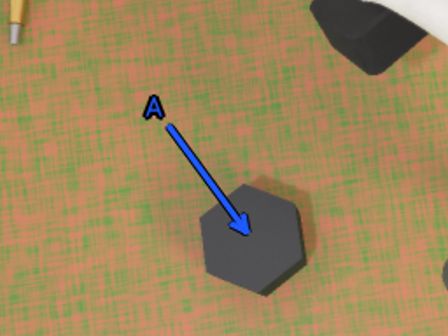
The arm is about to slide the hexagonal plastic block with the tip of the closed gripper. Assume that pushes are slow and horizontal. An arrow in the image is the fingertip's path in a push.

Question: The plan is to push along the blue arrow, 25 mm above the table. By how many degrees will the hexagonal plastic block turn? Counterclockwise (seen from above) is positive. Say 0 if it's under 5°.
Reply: 0

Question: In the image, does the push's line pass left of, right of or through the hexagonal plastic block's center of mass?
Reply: Through it

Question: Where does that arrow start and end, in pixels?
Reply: From (169, 127) to (246, 231)
